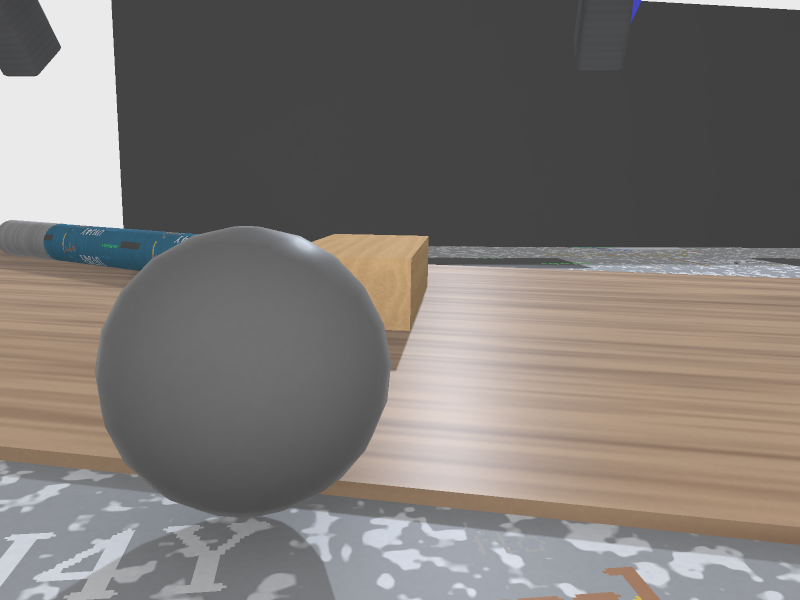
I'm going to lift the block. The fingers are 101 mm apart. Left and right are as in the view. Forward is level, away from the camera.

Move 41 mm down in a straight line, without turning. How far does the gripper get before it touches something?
All the way
